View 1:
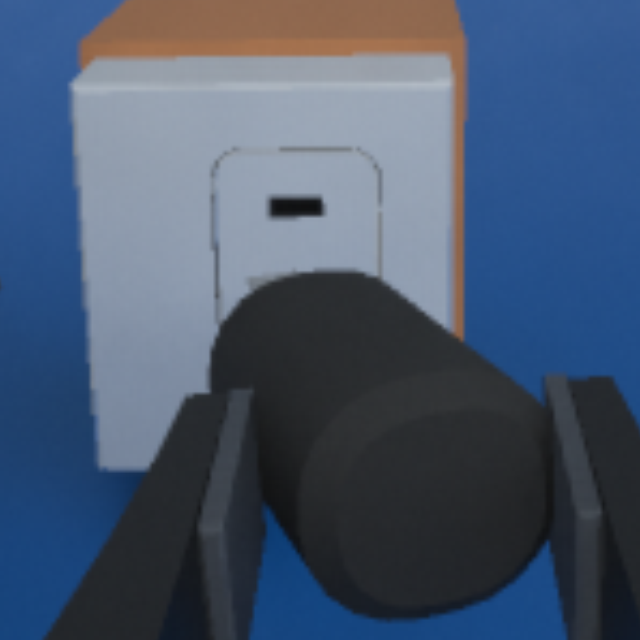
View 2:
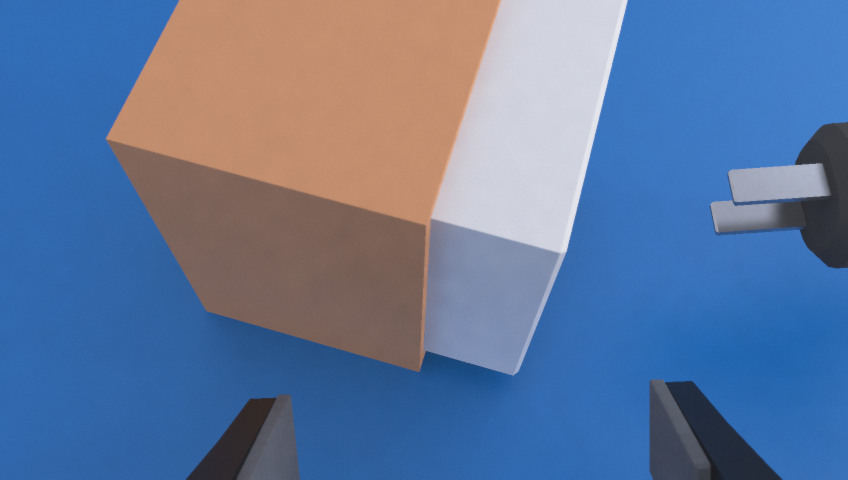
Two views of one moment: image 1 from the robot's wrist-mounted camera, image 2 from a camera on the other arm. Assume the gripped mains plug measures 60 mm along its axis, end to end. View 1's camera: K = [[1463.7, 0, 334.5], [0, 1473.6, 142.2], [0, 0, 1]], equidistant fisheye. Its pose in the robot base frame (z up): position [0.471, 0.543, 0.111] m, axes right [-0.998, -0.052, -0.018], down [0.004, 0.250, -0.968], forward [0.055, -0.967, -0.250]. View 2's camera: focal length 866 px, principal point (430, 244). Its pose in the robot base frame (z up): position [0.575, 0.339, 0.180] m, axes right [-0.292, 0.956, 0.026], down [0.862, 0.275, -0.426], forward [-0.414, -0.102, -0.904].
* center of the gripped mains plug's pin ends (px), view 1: (275, 327)
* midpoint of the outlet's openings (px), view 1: (297, 250)
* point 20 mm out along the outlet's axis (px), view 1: (287, 299)
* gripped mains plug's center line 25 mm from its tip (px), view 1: (331, 389)
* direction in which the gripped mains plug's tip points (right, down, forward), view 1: [-0.29, -0.16, 0.94]
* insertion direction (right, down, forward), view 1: [0.04, -0.25, 0.97]
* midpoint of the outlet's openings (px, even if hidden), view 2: (580, 157)
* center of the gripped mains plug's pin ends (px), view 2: (721, 203)
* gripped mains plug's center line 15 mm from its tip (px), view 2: (804, 198)
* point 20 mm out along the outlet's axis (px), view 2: (688, 185)
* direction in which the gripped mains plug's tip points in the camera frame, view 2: [-1.00, 0.07, 0.03]
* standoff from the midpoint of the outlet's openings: 26.5 mm
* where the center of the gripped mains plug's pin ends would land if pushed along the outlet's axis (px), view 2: (578, 166)
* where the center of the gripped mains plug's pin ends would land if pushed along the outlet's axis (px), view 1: (289, 259)
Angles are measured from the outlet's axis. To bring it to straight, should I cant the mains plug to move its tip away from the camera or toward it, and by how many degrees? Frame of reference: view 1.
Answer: Tip toward the camera, 8.8°
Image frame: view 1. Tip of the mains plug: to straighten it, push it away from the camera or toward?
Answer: Toward
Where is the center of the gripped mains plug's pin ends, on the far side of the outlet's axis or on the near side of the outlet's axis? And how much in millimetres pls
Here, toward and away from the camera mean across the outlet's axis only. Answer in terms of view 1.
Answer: 1.6 mm to the far side
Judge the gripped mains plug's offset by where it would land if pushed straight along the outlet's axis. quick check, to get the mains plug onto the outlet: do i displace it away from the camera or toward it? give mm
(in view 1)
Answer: toward the camera, 1.6 mm
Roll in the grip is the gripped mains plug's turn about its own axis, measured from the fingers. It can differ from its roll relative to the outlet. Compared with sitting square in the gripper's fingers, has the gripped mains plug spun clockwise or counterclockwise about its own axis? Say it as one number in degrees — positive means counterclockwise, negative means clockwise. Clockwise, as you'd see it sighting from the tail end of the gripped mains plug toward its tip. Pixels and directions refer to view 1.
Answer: +0.7
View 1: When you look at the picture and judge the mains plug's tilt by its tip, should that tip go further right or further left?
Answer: The tip should go further right.
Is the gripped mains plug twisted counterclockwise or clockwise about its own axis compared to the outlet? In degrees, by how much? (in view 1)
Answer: 2.4° counterclockwise
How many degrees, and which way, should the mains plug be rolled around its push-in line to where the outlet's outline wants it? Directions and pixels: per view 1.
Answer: 2.4° clockwise.
